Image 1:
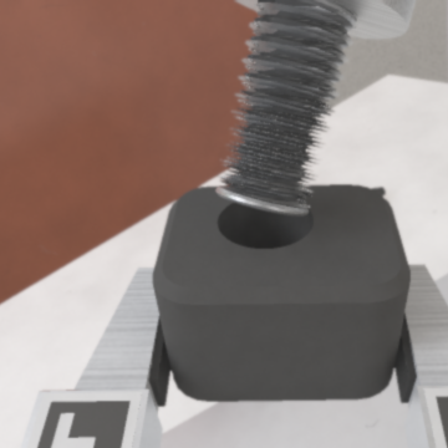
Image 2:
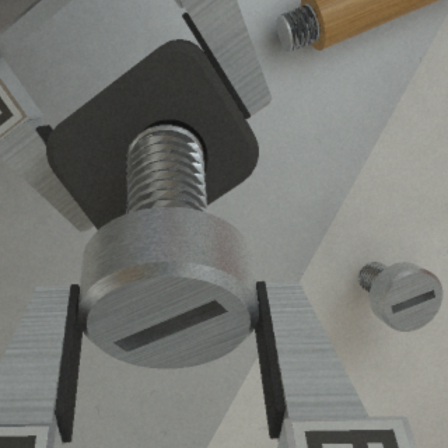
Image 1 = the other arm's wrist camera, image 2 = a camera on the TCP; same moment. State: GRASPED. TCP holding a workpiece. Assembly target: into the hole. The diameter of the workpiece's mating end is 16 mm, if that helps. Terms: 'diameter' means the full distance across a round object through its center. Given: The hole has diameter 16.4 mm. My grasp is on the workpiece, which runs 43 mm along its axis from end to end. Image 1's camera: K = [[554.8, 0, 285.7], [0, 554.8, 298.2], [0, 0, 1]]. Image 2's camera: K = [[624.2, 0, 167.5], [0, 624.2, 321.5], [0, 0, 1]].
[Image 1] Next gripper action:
Swing the workpiece's tail end 15 deg to the left and 26 deg nearer to the camera, pivoting on its tip. Shift the workpiece 0.5 mm to the right and 1.8 mm further from the camera. Then push it straight in.
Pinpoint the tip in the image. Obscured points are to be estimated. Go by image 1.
[261, 204]
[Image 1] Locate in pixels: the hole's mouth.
[265, 220]
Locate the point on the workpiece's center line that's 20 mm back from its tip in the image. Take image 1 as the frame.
[291, 77]
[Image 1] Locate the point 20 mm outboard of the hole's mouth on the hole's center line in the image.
[261, 105]
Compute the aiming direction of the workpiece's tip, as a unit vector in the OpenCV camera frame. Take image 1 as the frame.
[-0.24, 0.94, 0.25]
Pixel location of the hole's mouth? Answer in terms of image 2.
[169, 159]
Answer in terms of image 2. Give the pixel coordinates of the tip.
[165, 154]
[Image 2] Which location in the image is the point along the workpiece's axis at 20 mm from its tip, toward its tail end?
[166, 226]
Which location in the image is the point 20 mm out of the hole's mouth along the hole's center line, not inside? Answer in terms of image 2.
[166, 180]
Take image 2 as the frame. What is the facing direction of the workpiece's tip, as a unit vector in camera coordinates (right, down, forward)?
[-0.01, -0.82, 0.57]
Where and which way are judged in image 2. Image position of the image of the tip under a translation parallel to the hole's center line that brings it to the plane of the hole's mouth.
[166, 150]
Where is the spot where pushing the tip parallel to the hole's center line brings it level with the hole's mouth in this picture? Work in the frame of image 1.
[262, 226]
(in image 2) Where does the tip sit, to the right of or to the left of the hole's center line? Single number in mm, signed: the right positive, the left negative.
-0.7
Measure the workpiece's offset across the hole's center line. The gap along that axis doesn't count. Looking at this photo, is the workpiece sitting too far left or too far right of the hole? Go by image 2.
It's sitting too far left.
